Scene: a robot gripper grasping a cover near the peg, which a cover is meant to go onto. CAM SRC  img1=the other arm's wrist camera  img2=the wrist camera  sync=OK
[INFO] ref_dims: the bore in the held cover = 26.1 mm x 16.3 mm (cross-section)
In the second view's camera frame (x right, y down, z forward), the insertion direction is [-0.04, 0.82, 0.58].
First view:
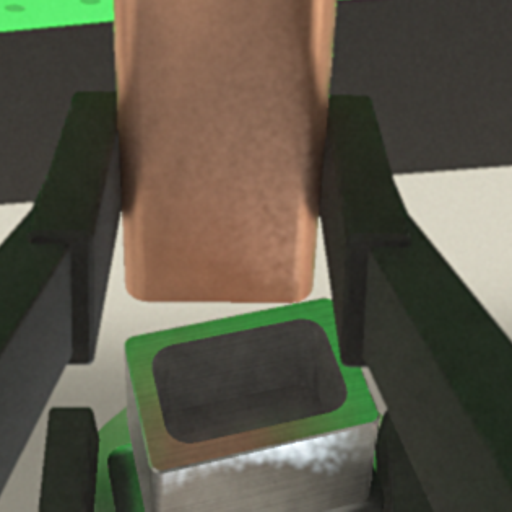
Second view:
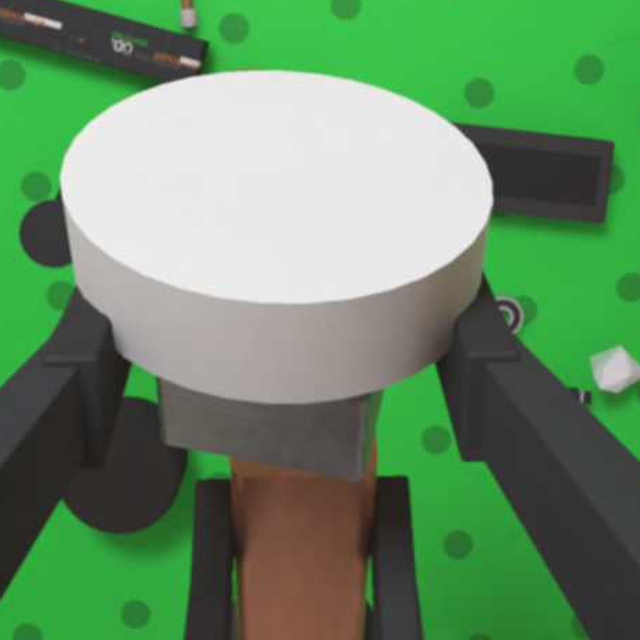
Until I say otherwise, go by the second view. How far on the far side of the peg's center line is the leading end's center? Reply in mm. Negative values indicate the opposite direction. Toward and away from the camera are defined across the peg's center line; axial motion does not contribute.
-7.1

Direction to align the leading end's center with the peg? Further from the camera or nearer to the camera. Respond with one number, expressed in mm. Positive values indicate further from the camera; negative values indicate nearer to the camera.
7.1

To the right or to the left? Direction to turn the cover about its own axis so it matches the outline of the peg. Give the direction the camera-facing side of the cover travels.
Right

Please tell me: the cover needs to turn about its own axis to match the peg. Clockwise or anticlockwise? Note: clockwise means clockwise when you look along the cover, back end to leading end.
Anticlockwise

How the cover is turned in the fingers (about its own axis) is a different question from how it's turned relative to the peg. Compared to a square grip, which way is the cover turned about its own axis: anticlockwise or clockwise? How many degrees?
Clockwise, 14°

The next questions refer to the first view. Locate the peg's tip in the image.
(219, 256)

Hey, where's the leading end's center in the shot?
(248, 377)

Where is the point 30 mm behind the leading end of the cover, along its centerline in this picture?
(243, 502)

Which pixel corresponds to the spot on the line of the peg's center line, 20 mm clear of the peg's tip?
(218, 351)

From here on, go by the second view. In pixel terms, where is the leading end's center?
(278, 407)

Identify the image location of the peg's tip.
(303, 438)

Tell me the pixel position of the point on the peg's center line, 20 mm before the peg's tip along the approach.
(305, 360)

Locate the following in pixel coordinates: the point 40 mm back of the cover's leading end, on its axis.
(277, 216)

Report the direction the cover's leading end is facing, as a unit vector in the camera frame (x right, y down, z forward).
[-0.04, 0.82, 0.58]

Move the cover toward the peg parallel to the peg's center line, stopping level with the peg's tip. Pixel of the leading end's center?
(278, 472)

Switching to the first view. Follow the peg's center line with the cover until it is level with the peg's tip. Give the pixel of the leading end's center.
(252, 297)

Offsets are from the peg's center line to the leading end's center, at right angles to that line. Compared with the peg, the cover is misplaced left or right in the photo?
Right

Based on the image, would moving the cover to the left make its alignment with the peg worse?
No
